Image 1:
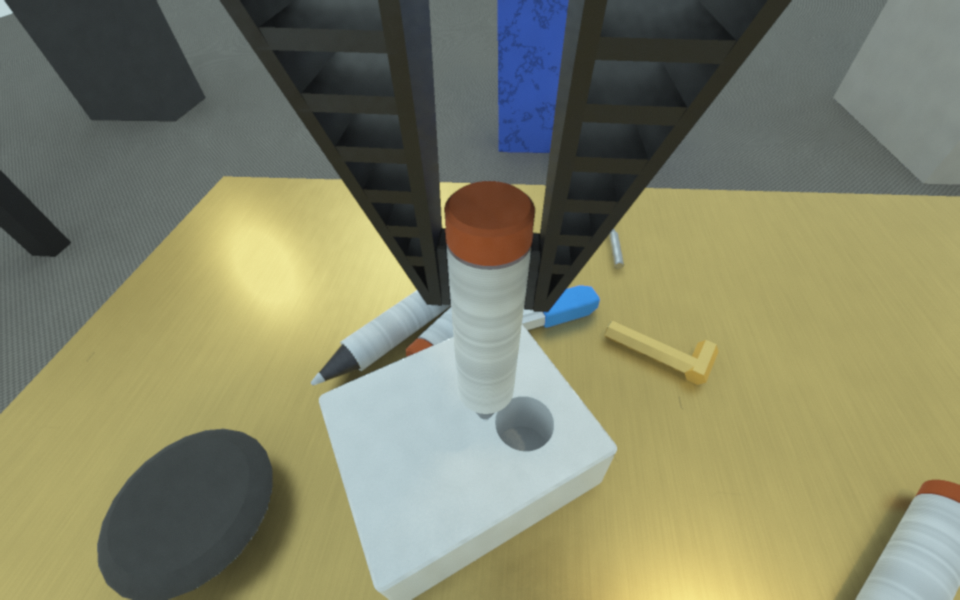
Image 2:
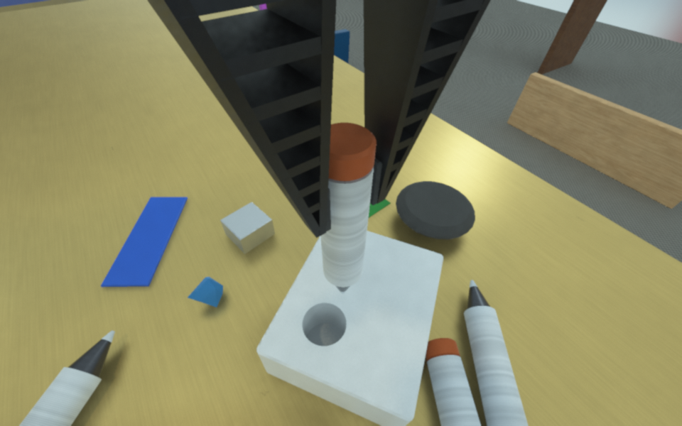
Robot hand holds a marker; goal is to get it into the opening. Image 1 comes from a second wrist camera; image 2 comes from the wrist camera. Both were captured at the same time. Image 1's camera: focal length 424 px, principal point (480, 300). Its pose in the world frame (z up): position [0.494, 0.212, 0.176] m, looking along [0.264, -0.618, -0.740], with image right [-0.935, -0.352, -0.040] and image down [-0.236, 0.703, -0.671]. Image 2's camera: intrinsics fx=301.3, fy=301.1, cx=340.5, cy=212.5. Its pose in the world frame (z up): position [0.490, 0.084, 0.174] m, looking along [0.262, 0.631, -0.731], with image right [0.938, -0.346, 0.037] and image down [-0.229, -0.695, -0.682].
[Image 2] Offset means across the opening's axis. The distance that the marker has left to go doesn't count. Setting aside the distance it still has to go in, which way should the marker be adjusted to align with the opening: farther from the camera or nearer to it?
Nearer
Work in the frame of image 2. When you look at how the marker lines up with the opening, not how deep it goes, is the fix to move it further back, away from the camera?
No
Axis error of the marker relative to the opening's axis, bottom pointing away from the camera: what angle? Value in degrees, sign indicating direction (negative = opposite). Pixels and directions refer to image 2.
1
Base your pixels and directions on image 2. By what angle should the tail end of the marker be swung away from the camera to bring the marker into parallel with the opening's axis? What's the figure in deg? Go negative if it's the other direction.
1
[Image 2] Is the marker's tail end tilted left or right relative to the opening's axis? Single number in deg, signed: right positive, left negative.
-2
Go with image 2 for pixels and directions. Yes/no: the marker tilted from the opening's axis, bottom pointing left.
no
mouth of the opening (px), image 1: (524, 422)
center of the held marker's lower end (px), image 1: (484, 419)
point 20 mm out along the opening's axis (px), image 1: (526, 394)
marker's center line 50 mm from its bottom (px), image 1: (486, 330)
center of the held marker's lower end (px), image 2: (342, 292)
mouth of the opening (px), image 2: (324, 323)
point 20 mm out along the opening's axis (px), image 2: (324, 304)
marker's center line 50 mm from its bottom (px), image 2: (343, 227)
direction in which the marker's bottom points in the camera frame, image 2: [0.00, 0.67, 0.75]
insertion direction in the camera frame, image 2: [-0.04, 0.68, 0.73]
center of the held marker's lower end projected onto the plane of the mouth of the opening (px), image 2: (341, 301)
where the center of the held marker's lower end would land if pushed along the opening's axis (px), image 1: (485, 431)
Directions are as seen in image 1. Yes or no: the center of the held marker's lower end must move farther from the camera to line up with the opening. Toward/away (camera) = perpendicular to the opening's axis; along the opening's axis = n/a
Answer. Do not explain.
yes
